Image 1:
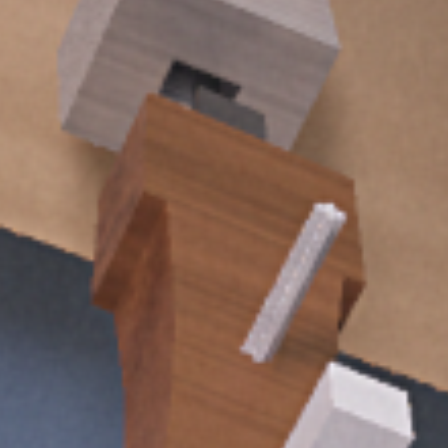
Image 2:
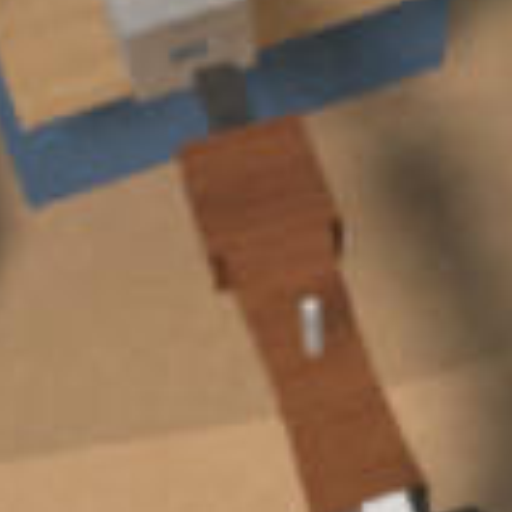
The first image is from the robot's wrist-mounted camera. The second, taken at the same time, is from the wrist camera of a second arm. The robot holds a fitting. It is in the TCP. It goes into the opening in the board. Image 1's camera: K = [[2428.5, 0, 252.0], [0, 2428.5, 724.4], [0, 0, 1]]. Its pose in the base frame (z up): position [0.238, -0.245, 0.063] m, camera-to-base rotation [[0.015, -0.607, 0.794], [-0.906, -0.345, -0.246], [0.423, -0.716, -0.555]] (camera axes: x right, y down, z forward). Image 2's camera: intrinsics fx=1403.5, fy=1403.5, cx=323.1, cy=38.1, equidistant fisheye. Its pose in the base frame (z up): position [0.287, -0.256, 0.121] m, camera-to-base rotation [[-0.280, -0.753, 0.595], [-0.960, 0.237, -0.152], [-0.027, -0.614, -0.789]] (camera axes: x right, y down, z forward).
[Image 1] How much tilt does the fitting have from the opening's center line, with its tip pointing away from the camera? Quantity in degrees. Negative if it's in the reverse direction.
4
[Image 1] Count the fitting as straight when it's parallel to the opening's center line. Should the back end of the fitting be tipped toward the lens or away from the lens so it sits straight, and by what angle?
Away from the lens, 4°
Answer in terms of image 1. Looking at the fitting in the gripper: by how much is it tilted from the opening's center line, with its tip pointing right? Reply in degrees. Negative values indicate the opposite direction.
3
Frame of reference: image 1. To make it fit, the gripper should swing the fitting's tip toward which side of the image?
Left
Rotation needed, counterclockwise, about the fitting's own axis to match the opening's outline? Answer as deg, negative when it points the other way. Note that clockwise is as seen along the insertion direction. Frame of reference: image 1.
0
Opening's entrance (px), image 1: (199, 90)
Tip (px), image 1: (224, 115)
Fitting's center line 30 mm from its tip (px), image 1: (229, 367)
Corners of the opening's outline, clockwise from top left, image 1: (173, 58), (242, 86), (225, 120), (157, 93)
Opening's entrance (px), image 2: (192, 50)
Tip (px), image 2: (213, 70)
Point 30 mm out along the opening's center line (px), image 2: (303, 296)
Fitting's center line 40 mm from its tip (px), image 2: (339, 428)
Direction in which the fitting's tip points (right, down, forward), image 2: [-0.30, -0.73, 0.61]
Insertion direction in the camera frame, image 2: [-0.38, -0.72, 0.58]
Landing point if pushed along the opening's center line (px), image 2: (201, 44)
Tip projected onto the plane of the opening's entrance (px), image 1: (219, 87)
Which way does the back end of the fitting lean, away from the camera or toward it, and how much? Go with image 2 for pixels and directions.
Toward the camera, 2 degrees.
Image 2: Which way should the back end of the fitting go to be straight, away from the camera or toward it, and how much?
Away from the camera, 2 degrees.
